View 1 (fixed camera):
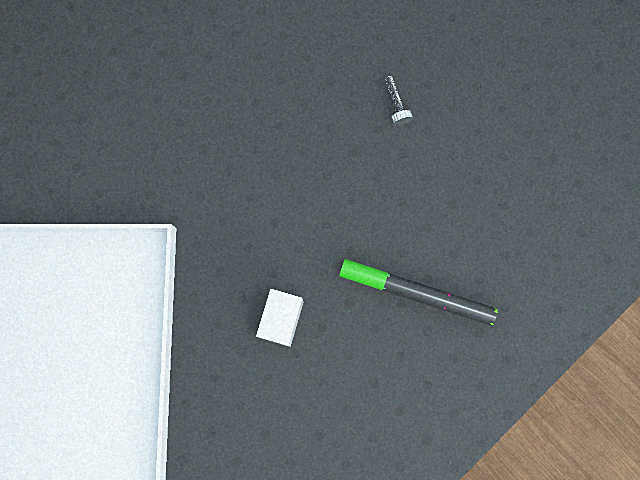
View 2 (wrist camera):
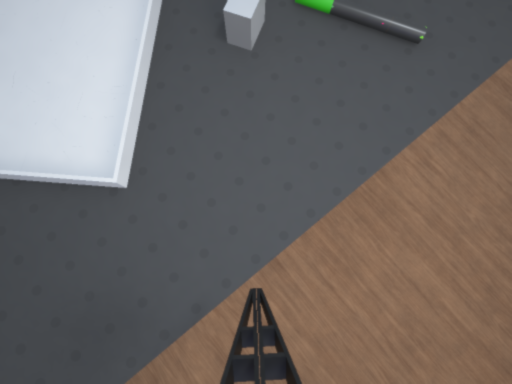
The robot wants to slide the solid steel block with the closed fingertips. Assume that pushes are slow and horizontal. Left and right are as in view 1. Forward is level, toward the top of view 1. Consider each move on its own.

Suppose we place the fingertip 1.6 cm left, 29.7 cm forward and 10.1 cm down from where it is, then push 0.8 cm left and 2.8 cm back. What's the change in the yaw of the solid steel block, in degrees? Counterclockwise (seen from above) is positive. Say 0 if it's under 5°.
0

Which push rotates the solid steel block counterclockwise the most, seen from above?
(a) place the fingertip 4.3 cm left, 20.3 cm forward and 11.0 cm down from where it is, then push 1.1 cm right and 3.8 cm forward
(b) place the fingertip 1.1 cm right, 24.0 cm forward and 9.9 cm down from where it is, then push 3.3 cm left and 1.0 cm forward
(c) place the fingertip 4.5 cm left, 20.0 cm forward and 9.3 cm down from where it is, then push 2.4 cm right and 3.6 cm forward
(c)

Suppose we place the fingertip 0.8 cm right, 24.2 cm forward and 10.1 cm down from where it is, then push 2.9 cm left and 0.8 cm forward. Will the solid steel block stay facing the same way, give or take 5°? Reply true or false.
true

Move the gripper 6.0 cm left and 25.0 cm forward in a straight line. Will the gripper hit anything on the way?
No.
